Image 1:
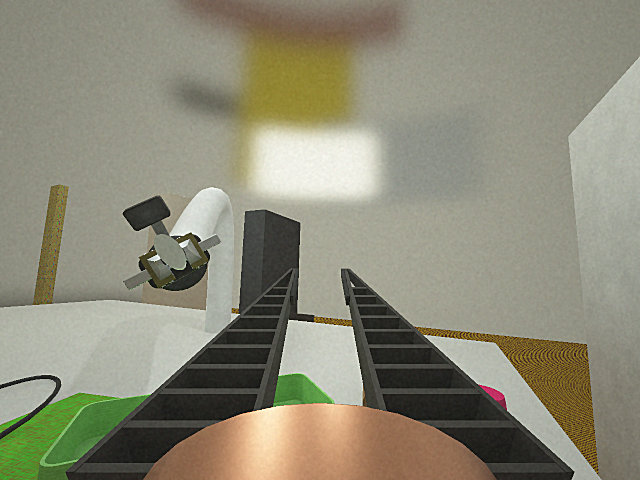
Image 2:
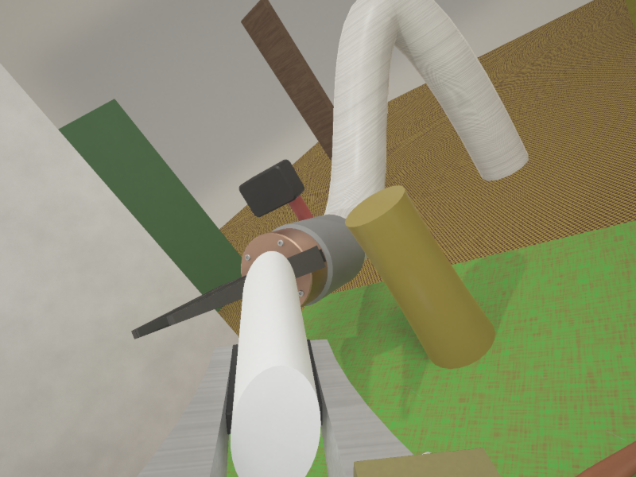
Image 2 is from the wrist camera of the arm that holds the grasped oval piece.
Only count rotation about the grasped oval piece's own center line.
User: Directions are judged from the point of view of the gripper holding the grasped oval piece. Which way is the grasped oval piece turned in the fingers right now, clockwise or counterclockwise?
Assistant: Clockwise

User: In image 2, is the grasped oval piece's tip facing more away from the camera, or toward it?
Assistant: Away
